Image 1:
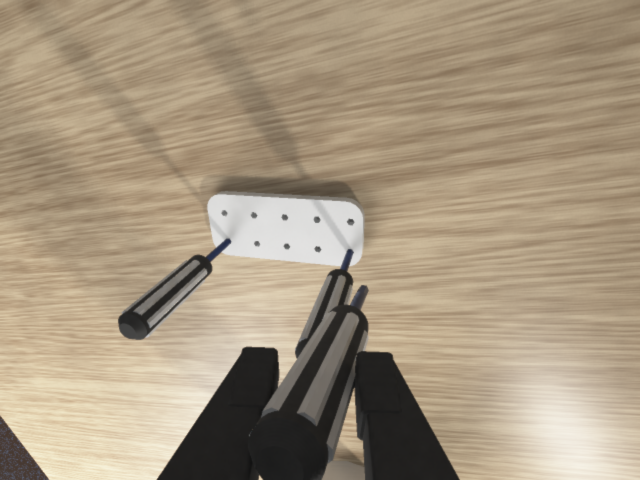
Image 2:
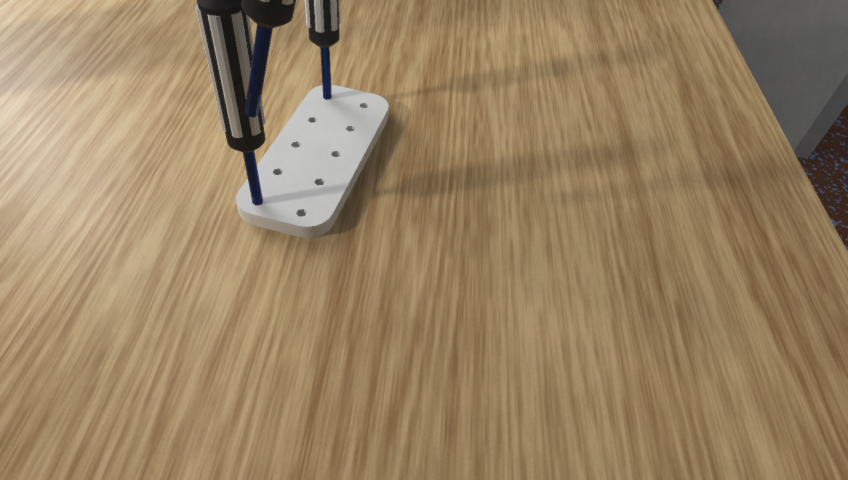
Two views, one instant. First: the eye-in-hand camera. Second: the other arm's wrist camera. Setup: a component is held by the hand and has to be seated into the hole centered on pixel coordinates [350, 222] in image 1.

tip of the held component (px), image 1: [363, 289]
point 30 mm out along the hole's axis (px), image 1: [341, 243]
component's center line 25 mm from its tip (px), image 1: [354, 309]
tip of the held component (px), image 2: [251, 113]
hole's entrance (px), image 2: [301, 212]
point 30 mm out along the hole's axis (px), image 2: [295, 159]
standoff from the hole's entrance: 60.7 mm
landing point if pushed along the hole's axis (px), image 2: [271, 234]
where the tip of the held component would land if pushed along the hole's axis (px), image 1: [376, 234]
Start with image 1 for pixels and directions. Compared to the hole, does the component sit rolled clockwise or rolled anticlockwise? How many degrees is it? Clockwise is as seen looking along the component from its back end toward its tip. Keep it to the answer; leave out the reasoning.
3° clockwise
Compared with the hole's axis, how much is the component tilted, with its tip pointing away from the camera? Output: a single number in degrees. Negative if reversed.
14
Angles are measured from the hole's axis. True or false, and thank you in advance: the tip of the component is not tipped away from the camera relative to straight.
False
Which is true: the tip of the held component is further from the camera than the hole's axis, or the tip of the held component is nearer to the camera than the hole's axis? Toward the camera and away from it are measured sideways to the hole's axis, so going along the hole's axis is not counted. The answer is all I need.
further
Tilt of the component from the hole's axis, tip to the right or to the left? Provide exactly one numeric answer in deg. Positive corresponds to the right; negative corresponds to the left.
5
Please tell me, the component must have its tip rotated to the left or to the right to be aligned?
To the left.
